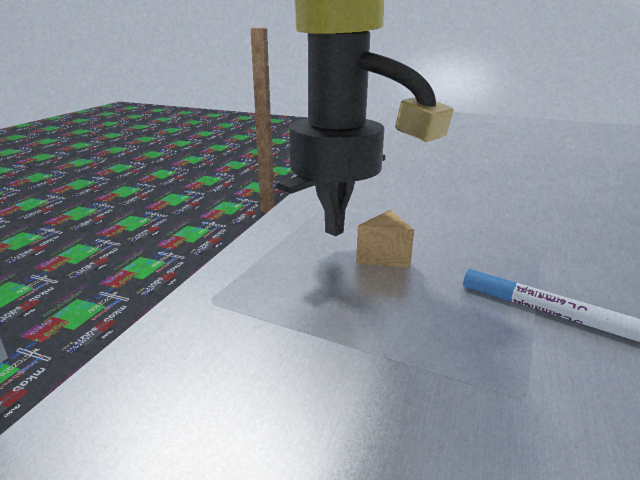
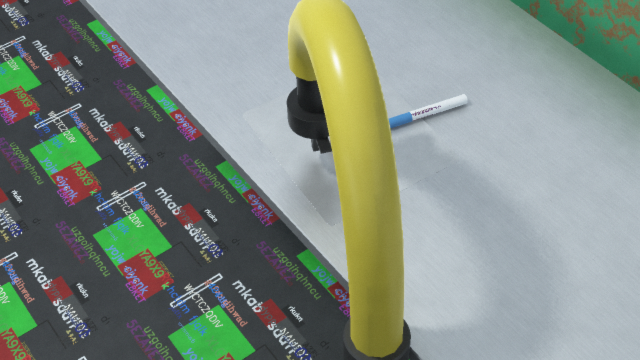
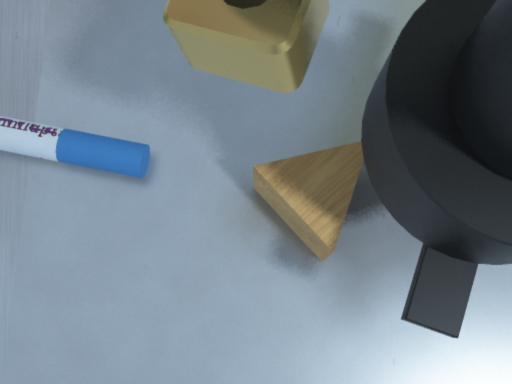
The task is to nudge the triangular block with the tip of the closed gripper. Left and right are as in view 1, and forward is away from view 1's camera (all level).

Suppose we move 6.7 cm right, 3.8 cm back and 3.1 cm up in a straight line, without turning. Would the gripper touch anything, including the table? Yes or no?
Yes
